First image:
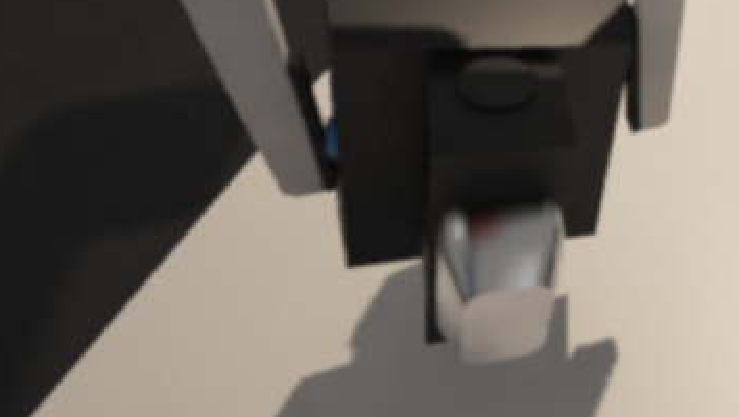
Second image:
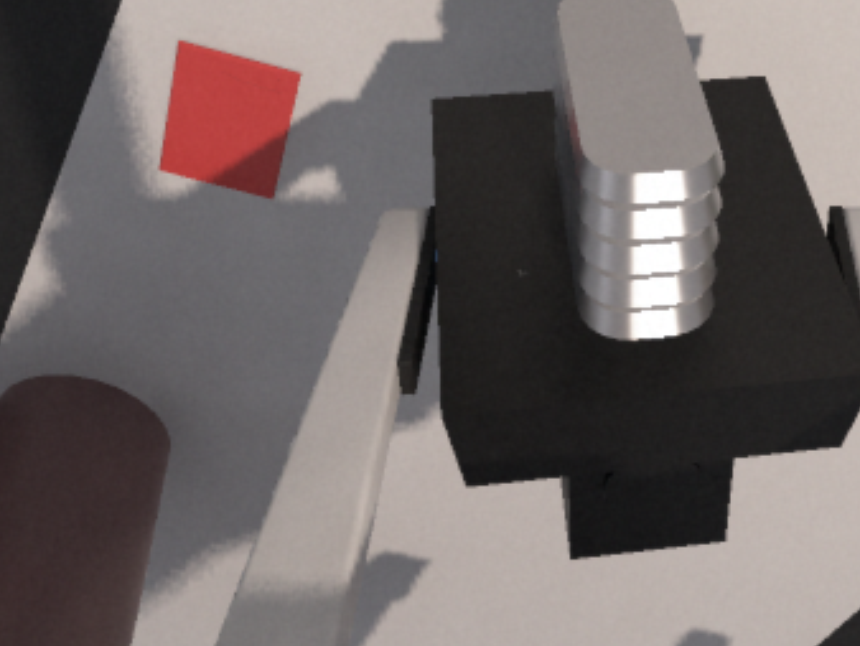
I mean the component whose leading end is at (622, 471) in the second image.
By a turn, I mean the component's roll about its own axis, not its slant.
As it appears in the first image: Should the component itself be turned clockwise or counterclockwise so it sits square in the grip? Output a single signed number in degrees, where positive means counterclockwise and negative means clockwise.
+8

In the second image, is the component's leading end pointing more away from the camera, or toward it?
away
